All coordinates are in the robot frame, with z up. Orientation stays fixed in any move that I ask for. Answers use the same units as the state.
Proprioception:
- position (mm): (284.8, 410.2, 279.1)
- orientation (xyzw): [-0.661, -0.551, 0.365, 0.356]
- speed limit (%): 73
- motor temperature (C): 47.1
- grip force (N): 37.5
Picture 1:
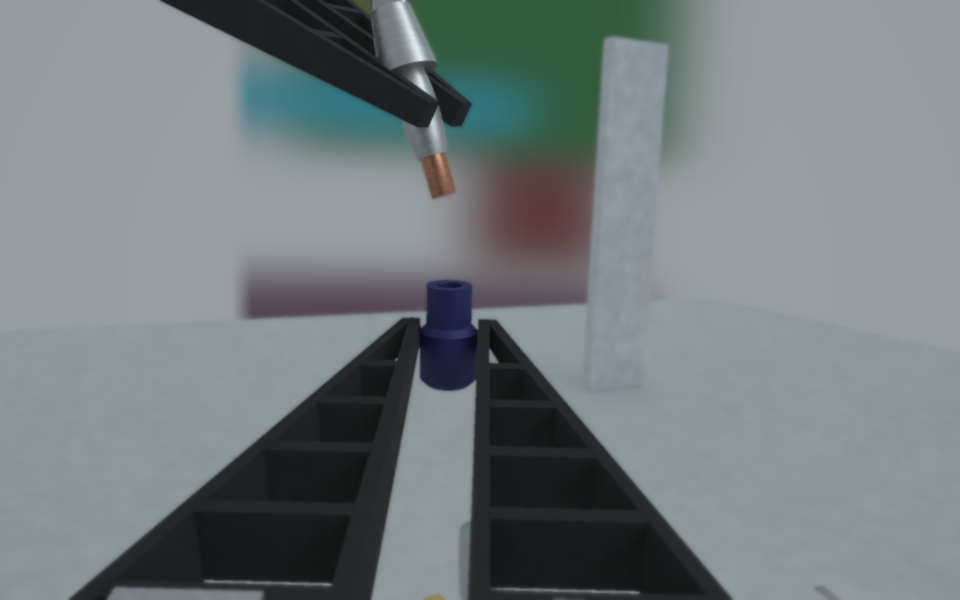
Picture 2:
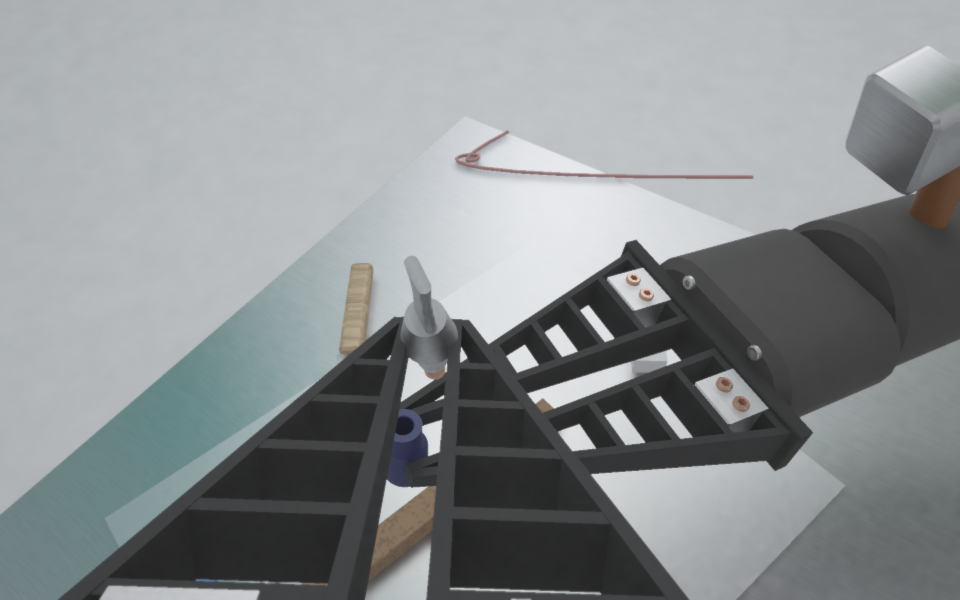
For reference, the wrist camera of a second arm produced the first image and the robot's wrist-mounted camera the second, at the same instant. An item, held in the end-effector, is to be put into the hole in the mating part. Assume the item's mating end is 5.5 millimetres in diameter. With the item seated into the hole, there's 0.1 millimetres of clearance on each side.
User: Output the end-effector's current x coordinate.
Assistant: 284.8 mm
